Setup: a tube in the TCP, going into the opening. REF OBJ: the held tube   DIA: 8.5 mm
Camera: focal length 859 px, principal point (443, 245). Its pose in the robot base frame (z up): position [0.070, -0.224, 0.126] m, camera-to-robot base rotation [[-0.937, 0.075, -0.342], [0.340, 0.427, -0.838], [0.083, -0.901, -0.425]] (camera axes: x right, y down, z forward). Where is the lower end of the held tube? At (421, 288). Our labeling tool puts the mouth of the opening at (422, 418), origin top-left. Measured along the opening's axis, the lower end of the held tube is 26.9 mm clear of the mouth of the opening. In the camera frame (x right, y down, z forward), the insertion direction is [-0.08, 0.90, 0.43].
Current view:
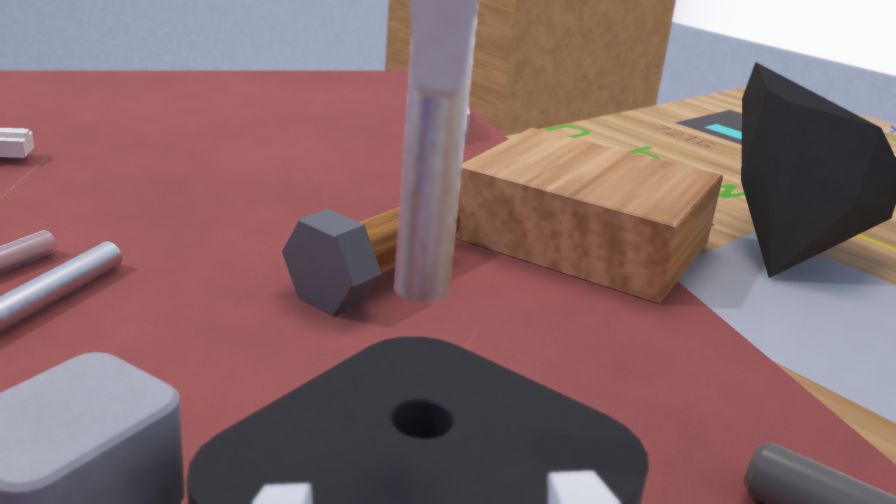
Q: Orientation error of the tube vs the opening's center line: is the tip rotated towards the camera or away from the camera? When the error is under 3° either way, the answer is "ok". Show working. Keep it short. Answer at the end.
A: If it were straight, the tube would be seen about 62° from end-on
It's seen about 63° from end-on
Its tail end leans 63 - 62 = 1° away from the camera, so its tip points towards the camera
Answer: ok
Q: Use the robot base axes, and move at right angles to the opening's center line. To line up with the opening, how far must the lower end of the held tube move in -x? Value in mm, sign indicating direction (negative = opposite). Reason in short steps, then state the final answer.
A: Move right ≈ 1.9 mm, along [-0.93, 0.36, 0.00]
Move away from the camera ≈ 4.0 mm, along [-0.36, -0.93, 0.00]
x: 1.9 × -0.93 + 4.0 × -0.36 = -3.2 mm
Answer: 3.2
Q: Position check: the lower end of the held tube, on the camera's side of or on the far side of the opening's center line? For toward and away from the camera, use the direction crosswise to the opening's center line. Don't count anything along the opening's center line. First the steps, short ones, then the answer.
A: Tip at (421, 288), opening at (422, 418)
Gap along the axis ≈ 26.9 mm
Pushed straight in, it lands at (410, 431)
Its miss has a component of 14.7 px towards the camera
Scale that way ≈ 3.68 px/mm
Offset = 14.7 / 3.68 = 4.0 mm
Answer: camera's side
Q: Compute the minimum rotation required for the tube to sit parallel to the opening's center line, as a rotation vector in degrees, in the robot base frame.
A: [-1, 0, 0]
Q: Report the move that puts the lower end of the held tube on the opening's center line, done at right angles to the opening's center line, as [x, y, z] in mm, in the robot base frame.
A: [-3.2, -3.1, 0.0]
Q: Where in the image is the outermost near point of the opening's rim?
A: (420, 437)
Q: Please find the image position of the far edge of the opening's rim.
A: (423, 399)
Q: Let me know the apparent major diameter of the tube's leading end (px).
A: 56
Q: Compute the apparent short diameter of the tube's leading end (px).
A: 25
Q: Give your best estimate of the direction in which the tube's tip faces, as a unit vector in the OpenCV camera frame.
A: [-0.09, 0.91, 0.41]
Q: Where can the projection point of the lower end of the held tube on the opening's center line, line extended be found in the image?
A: (434, 277)
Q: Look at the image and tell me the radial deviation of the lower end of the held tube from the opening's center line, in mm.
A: 4.4
